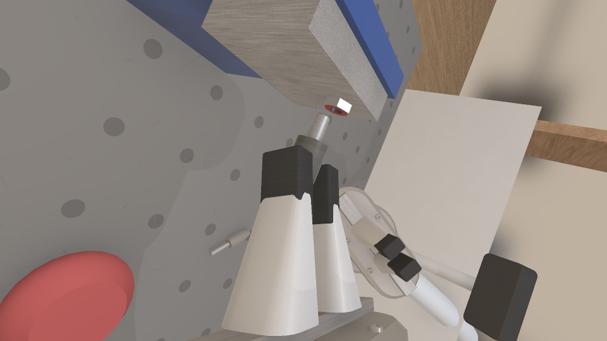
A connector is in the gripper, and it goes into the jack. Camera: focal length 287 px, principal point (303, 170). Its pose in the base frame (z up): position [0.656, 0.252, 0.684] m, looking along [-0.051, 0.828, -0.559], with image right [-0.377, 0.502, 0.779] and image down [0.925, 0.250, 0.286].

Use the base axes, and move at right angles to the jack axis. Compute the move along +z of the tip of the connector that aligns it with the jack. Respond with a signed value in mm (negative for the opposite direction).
-6.5
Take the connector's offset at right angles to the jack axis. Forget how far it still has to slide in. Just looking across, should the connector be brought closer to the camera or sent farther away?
farther away
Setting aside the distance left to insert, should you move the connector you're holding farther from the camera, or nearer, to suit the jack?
Farther
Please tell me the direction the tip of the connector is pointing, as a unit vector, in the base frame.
[-1.00, 0.01, -0.01]
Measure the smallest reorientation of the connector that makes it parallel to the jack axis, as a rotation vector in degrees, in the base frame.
[0, 0, 0]
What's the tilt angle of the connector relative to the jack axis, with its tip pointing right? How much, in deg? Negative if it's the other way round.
0
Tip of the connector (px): (324, 114)
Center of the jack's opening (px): (335, 110)
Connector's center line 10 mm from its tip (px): (314, 139)
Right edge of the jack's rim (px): (342, 113)
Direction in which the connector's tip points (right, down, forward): [0.38, -0.92, 0.06]
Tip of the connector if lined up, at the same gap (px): (328, 127)
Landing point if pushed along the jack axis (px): (332, 94)
